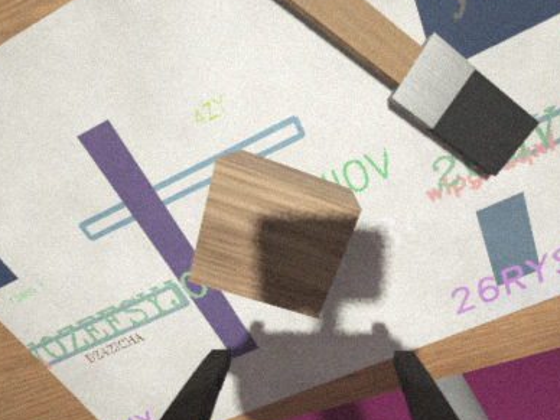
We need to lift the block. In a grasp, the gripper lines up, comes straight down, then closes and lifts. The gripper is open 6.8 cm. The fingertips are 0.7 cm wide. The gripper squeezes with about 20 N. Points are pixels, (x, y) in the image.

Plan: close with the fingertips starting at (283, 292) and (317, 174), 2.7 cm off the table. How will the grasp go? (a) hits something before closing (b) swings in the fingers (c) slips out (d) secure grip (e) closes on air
d
